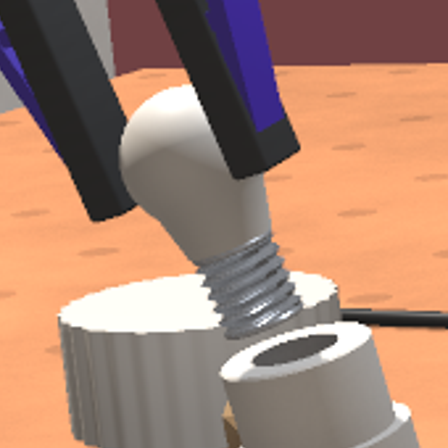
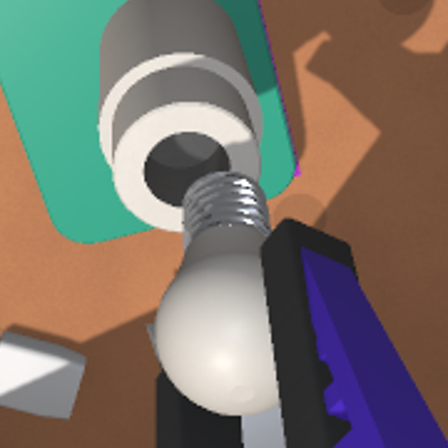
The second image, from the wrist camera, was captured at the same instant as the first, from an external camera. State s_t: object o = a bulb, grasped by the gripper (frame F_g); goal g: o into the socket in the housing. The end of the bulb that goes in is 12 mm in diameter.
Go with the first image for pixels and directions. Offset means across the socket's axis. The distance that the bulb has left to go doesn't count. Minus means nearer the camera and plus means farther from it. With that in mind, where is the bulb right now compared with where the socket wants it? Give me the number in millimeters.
-4.4 mm
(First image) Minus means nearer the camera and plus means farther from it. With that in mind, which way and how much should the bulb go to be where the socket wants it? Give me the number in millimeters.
+4.4 mm
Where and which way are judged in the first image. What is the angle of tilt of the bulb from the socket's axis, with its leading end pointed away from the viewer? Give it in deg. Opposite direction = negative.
-4
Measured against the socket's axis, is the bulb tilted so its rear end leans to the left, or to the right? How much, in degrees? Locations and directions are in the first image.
7° left
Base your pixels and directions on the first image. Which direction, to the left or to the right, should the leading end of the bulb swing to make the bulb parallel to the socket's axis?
left
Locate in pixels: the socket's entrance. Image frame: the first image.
(295, 349)
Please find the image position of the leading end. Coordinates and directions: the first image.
(265, 323)
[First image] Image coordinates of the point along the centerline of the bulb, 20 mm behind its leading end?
(206, 188)
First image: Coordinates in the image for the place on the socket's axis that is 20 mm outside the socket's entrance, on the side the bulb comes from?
(254, 213)
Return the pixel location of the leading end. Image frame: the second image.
(224, 203)
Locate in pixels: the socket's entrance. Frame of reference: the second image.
(187, 170)
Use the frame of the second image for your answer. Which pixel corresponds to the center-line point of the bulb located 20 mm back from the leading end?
(233, 304)
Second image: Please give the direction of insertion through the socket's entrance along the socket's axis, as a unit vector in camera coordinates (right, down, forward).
[-0.02, -0.45, 0.89]
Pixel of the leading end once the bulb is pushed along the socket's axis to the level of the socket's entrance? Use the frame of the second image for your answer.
(219, 182)
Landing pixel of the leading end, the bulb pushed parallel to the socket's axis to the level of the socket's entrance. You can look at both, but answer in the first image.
(277, 362)
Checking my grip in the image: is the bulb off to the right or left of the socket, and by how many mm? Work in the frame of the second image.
Right, 4.3 mm
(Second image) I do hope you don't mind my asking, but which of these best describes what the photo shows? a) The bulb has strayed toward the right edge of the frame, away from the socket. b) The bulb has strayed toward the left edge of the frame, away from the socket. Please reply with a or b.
a
